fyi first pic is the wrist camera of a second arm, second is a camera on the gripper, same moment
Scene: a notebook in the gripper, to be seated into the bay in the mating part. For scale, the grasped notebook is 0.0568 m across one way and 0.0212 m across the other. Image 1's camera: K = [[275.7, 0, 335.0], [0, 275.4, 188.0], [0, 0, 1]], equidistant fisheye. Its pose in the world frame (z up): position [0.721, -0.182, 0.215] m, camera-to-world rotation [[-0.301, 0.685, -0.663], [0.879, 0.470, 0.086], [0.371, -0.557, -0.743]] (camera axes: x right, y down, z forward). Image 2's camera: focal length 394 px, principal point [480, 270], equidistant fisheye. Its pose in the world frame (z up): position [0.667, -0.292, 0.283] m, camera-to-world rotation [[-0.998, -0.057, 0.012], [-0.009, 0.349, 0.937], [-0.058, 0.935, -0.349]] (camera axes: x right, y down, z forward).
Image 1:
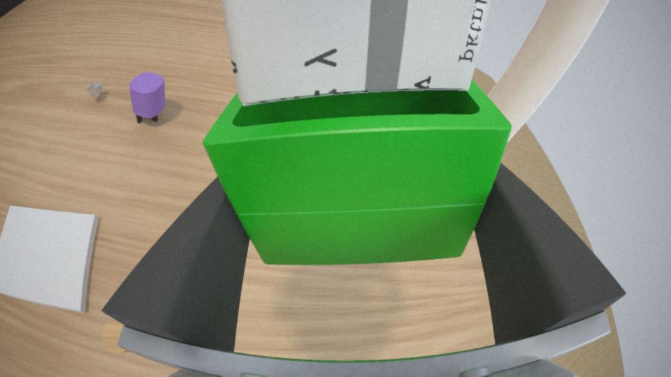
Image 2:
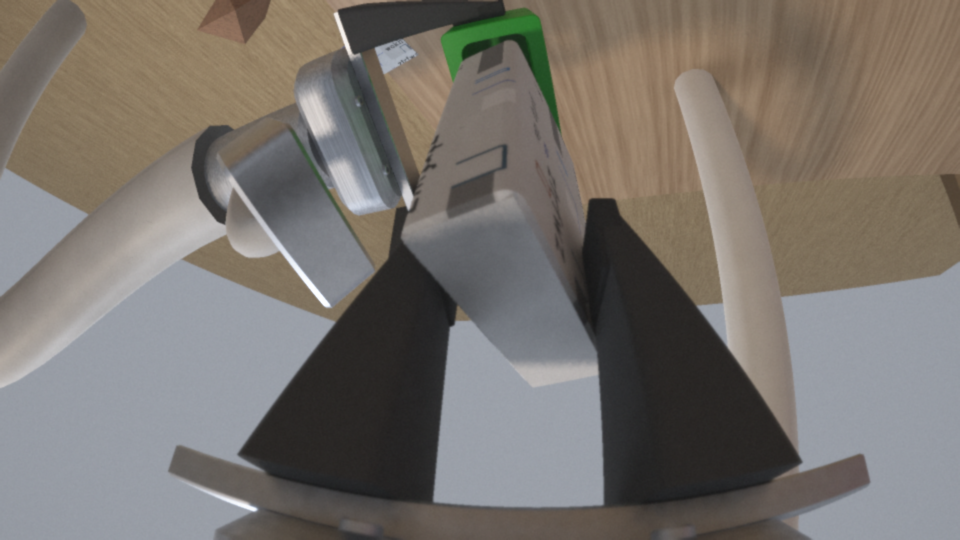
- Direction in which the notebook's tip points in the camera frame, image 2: [0.07, -0.74, 0.67]
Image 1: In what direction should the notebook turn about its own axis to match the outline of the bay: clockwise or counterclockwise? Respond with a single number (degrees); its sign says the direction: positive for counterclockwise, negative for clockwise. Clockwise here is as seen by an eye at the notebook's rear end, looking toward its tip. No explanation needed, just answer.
-13
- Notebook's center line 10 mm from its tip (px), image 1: [357, 38]
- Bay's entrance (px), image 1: [354, 93]
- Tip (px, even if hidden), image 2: [521, 117]
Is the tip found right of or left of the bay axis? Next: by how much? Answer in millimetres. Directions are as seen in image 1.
0.5 mm right
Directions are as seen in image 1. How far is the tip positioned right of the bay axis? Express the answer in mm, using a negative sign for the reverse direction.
0.5
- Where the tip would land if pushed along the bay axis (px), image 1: [356, 87]
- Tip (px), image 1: [355, 75]
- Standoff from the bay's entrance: 3.5 mm
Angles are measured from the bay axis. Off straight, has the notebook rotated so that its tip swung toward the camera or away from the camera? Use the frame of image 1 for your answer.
Away from the camera
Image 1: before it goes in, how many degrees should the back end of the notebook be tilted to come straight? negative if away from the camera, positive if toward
-3°
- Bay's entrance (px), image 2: [510, 115]
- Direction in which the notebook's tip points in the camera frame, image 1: [-0.01, 0.68, 0.73]
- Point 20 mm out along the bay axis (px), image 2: [511, 134]
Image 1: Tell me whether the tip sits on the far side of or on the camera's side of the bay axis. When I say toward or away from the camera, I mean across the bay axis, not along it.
Far side
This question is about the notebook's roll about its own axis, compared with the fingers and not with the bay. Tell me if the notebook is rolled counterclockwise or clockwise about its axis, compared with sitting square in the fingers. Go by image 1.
Counterclockwise
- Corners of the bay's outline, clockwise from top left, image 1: [254, 87], [453, 75], [485, 114], [227, 128]
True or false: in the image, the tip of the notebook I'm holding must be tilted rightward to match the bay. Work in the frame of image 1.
True
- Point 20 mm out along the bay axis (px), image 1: [348, 14]
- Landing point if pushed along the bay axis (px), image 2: [520, 114]
